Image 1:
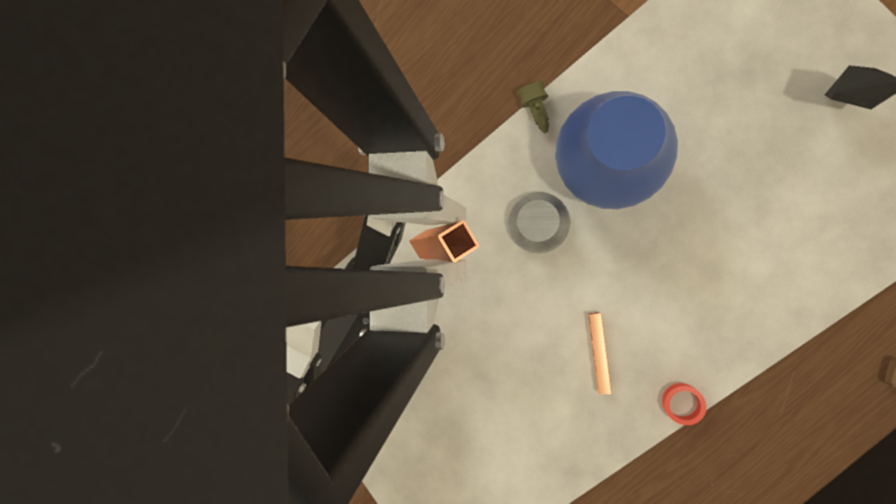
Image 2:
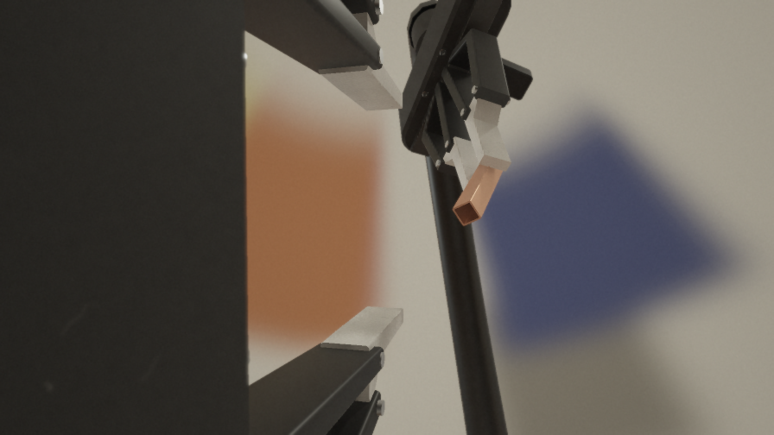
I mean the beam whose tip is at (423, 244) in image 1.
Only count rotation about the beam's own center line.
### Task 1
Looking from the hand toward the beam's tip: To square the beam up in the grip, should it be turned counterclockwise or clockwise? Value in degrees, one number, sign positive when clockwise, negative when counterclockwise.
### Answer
31
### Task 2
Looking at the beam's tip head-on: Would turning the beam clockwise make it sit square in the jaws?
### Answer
No
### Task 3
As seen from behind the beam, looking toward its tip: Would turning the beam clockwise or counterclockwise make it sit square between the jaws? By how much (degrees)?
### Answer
Clockwise, 31 degrees
